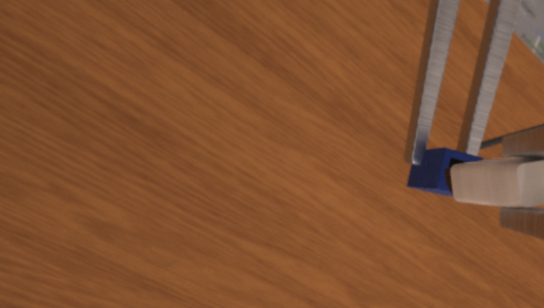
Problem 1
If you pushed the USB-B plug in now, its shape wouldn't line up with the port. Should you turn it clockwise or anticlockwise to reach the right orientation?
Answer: Turn it clockwise.
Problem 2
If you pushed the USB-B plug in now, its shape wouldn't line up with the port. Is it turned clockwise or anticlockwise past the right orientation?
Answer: It's turned anticlockwise past it.
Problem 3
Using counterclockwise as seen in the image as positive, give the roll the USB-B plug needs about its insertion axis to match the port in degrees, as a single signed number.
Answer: -21
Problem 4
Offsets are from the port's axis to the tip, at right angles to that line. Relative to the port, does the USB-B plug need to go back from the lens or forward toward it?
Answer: Back from the lens, 5.0 mm.
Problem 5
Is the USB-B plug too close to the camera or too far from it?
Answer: Too close
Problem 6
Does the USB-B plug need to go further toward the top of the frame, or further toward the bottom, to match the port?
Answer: Further toward the top
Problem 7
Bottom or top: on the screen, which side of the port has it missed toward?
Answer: bottom
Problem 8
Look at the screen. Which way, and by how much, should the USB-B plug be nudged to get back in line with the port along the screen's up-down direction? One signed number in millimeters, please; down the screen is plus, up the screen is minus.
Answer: -1.9 mm
